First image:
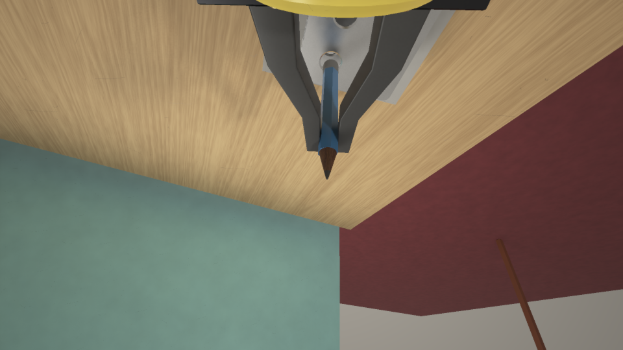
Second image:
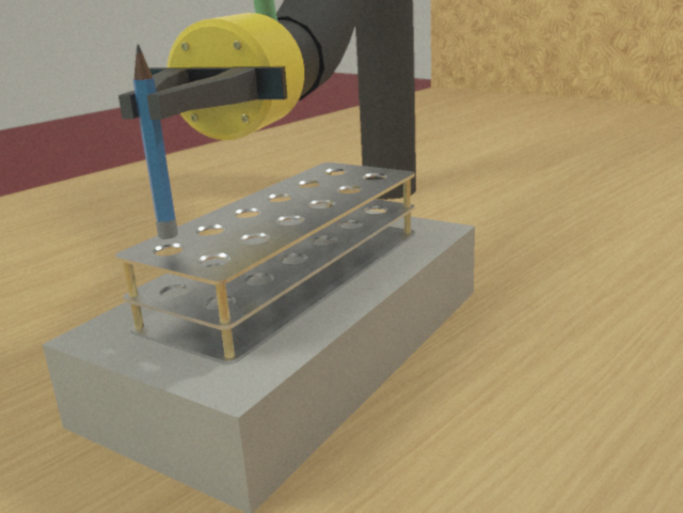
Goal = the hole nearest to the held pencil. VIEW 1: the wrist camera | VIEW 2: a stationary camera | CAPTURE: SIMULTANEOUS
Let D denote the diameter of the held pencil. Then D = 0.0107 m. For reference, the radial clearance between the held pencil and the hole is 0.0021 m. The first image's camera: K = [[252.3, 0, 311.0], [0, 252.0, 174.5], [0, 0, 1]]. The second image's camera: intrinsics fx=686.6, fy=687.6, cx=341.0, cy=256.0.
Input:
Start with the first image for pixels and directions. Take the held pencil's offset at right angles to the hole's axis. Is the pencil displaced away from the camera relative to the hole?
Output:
No
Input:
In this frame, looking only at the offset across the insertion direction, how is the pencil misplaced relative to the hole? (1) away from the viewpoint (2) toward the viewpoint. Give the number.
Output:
2
